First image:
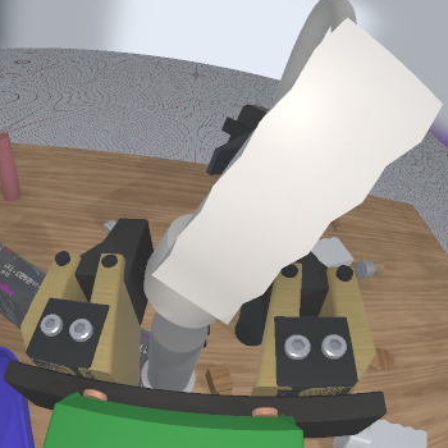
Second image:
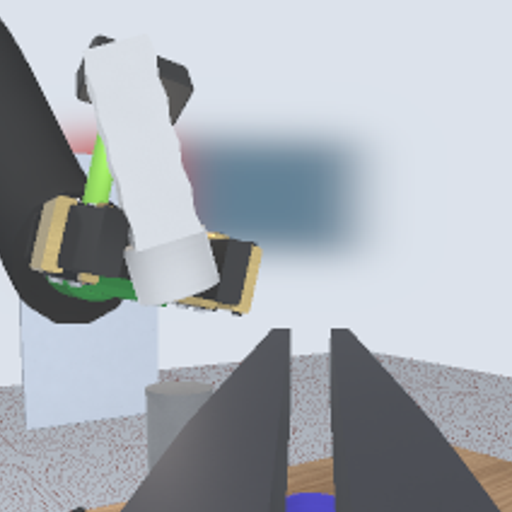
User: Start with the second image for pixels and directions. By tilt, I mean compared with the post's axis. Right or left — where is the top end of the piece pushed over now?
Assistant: It is pushed over to the left.
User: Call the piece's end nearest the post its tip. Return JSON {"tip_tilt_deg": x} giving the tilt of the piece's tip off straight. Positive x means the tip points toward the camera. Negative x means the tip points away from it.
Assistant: {"tip_tilt_deg": -7}
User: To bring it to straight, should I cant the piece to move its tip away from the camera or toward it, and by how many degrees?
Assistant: Tip toward the camera, 7°
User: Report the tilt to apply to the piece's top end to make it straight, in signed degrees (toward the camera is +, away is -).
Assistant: -7°
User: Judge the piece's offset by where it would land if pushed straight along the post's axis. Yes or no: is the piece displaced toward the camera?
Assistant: No
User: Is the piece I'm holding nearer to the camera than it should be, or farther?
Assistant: It's farther than it should be.
